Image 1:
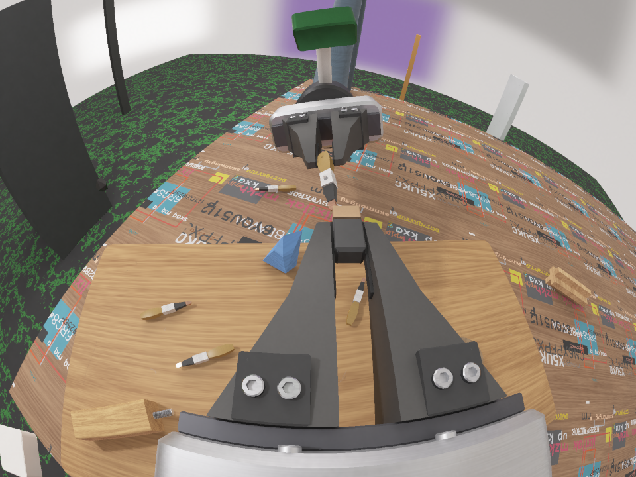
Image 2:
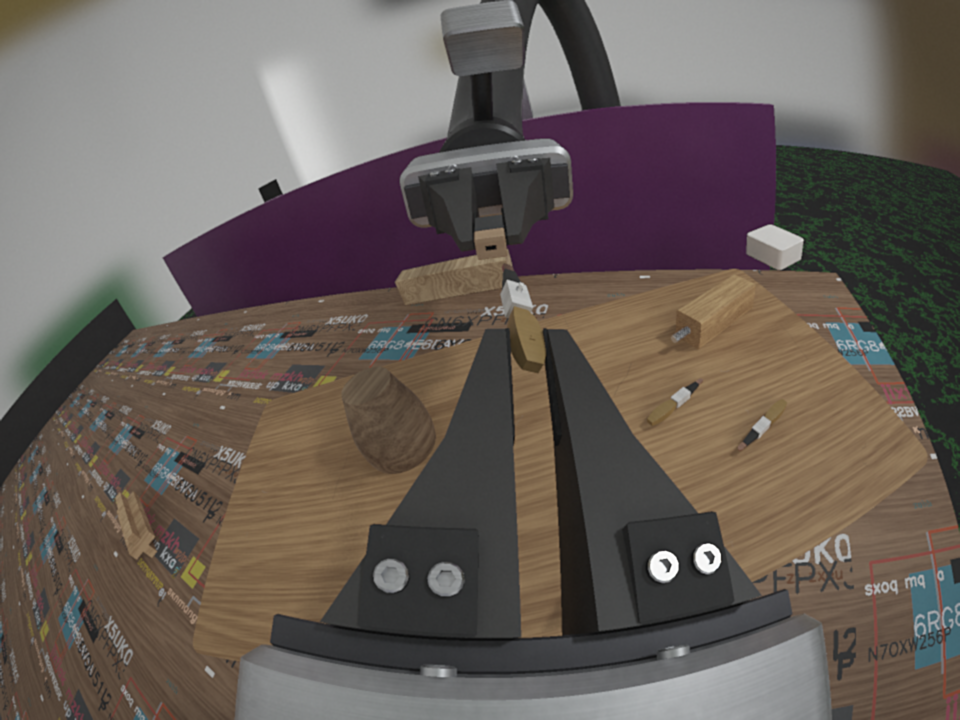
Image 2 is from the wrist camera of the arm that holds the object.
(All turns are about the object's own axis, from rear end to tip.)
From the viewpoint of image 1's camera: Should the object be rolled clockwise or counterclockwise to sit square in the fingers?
Clockwise
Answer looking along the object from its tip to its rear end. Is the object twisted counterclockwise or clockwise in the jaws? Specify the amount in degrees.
Counterclockwise, 20°
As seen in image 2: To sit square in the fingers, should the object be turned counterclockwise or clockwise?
Counterclockwise
